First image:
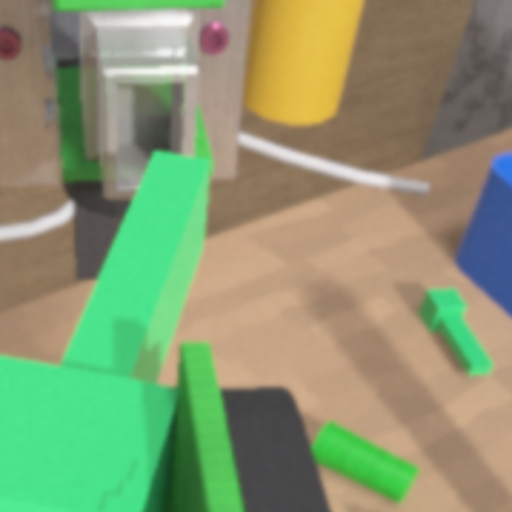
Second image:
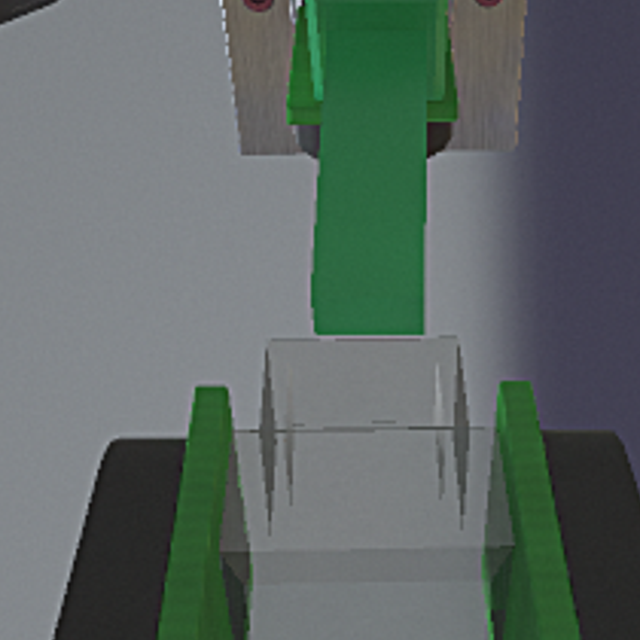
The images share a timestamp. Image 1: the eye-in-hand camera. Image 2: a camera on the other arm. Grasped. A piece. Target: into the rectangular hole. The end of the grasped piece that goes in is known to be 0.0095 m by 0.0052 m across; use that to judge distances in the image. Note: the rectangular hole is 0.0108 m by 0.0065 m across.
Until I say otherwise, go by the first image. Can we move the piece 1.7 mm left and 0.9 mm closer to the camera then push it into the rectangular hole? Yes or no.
No. Swing the piece's rear end 18° right, pivoting on its tip. Then make that move, and push it straight in.
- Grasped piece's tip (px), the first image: (179, 201)
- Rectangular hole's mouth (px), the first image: (149, 137)
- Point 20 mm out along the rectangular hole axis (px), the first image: (168, 243)
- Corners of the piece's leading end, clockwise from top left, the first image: (154, 151), (210, 159), (202, 248), (151, 240)
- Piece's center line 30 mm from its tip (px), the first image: (97, 415)
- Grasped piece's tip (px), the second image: (368, 316)
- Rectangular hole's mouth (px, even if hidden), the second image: (363, 387)
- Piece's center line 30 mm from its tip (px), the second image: (377, 65)
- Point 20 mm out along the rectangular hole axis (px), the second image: (361, 246)
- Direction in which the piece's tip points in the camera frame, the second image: [-0.02, 0.90, -0.43]
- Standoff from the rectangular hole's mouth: 11.9 mm
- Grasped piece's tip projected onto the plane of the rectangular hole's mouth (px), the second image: (371, 406)
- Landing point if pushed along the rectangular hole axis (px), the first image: (167, 142)
